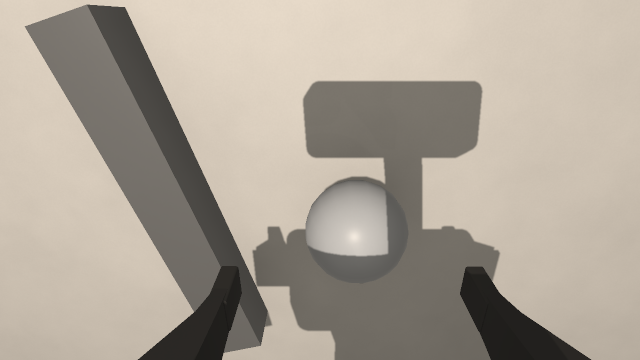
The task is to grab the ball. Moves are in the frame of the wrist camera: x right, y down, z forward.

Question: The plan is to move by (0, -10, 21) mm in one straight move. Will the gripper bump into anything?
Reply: No.

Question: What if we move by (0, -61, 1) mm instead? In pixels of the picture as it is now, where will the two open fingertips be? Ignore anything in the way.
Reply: (241, 122) and (460, 121)

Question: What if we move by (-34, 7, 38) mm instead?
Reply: (189, 272) and (360, 272)

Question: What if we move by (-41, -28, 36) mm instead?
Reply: (174, 200) and (346, 200)
